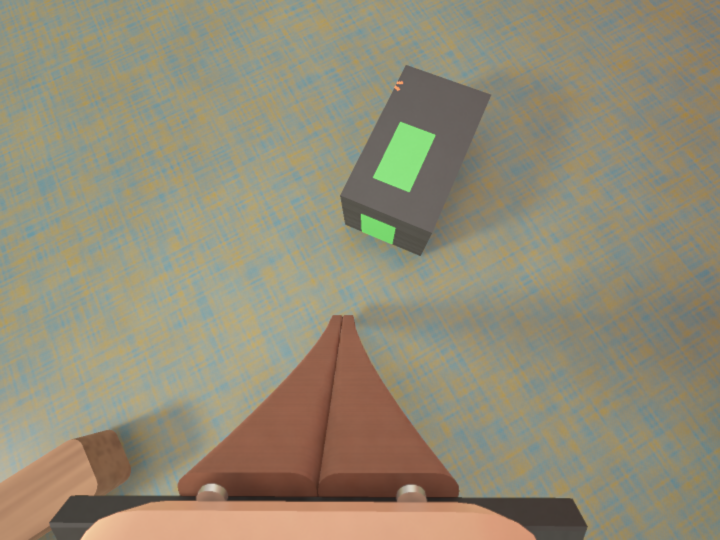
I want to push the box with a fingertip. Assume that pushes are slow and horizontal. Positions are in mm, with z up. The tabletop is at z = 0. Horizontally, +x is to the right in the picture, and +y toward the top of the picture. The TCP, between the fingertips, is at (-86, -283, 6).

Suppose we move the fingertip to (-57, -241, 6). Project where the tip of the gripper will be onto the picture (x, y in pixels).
(411, 221)

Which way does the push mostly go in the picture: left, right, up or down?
up

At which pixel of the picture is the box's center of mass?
(413, 163)

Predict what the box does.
It slides, and turns counterclockwise by about 10° (seen from above).

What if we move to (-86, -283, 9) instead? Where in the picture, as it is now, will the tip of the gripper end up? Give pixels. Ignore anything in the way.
(342, 320)
